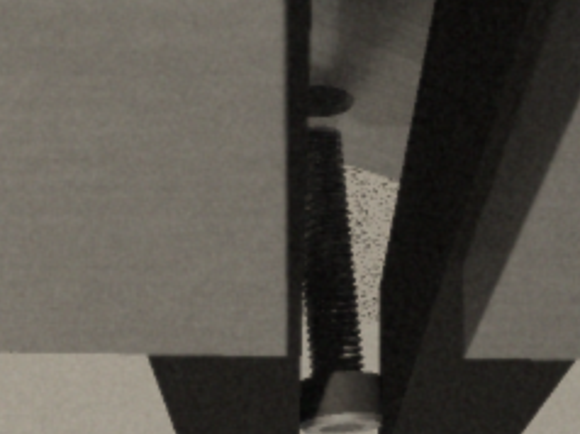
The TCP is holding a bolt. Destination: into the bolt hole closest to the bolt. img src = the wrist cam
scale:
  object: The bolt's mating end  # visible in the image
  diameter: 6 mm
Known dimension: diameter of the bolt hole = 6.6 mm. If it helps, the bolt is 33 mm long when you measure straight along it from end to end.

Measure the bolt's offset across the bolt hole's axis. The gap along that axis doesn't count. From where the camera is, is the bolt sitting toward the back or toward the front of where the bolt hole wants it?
back
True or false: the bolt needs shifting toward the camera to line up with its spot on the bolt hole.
True
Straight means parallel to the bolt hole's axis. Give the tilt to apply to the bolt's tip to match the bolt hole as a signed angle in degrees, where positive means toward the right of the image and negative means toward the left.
+5.8°
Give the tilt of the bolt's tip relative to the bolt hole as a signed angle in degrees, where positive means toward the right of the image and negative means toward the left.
-5.8°
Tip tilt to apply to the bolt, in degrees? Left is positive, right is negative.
-5.8°
